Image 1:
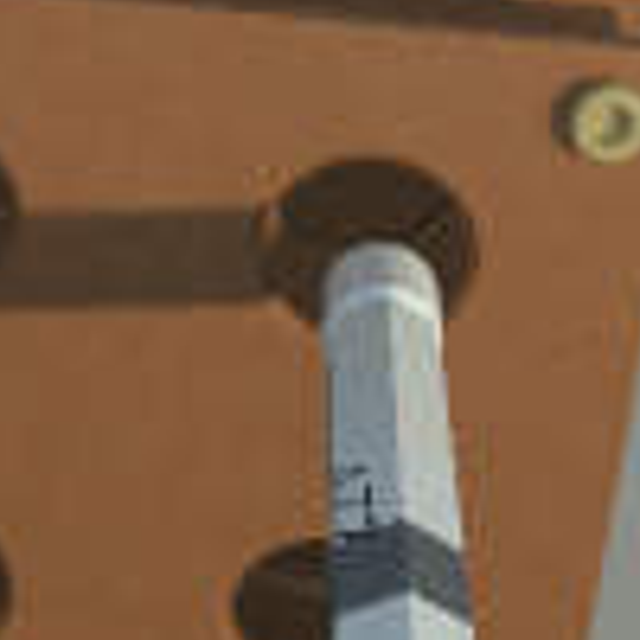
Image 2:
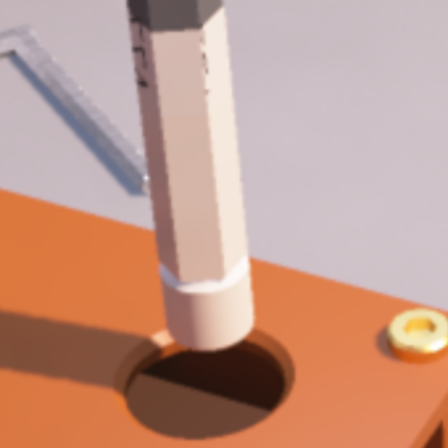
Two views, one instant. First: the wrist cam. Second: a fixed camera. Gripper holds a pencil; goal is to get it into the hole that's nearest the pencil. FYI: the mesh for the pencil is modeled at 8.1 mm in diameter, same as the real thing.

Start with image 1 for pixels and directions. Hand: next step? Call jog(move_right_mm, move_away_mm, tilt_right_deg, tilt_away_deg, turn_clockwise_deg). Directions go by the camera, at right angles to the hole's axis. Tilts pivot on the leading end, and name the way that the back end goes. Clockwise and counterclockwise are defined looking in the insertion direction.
jog(-1.0, 0.4, 1, 0, 0)
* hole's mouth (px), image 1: (363, 257)
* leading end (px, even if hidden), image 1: (379, 288)
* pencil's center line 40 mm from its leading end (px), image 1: (398, 623)
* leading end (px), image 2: (210, 329)
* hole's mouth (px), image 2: (204, 378)
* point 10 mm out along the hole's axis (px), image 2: (196, 297)
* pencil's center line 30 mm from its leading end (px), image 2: (181, 65)
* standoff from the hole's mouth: 6.0 mm
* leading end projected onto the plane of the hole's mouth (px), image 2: (215, 378)
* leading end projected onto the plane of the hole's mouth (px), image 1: (376, 252)
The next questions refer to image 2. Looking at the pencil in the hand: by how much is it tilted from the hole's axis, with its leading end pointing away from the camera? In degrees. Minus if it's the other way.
-0.3
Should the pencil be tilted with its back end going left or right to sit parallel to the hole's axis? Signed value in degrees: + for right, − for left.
+0.6
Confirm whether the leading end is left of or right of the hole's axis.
right
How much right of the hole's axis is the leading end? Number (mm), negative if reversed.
+1.0
